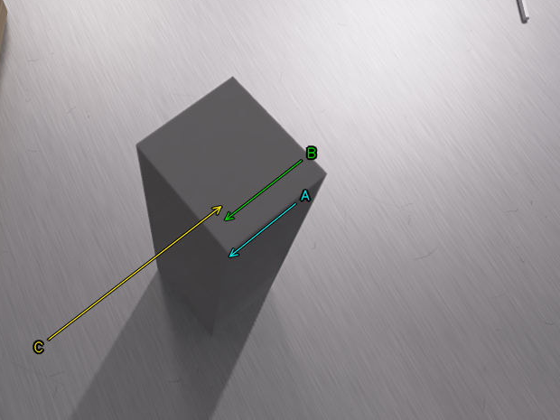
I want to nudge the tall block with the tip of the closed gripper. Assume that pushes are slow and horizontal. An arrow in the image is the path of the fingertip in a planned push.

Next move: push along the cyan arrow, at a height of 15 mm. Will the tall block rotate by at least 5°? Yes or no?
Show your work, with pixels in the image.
The push goes from [295, 203] to [230, 256].
In the image, it goes mostly left.
The center of mass is at [220, 234]. Projected to the push's height, it's at [215, 269].
The push's line passes through the center of mass.
Pushing left, through the center of mass, slides it with almost no turn.
Answer: No
